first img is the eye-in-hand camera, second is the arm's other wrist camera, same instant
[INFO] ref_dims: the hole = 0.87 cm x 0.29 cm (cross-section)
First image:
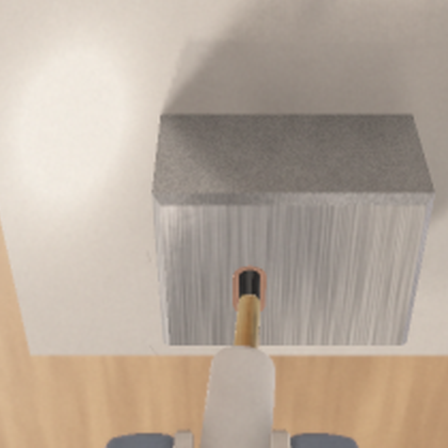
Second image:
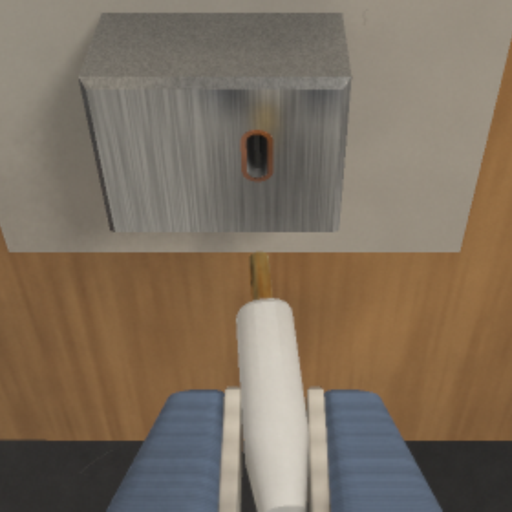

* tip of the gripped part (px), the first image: (249, 316)
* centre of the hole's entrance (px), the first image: (249, 290)
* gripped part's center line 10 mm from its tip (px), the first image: (240, 403)
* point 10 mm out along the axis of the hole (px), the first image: (251, 364)
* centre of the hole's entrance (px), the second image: (257, 156)
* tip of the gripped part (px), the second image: (258, 268)
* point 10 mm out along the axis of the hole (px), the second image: (255, 218)
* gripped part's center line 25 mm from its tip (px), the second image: (281, 499)
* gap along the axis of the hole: 10 mm
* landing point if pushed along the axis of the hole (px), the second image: (260, 203)
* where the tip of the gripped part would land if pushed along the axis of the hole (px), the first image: (247, 241)

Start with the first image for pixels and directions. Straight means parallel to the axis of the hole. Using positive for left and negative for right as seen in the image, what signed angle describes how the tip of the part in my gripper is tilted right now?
-6°

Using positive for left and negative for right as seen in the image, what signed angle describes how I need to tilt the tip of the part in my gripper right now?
6°

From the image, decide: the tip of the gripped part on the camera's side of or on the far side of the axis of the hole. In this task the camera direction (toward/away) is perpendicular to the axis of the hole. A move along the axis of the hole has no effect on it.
camera's side

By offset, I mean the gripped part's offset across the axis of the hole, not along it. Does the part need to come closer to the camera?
No.

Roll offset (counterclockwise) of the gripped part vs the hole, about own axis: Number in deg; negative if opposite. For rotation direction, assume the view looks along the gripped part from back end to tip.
0

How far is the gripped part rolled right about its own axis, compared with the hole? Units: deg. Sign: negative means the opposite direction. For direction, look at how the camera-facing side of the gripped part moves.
0

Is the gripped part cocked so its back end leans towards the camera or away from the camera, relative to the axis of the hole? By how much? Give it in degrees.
towards, 2 deg

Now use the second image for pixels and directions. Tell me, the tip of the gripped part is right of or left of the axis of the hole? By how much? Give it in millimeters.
right, 1 mm
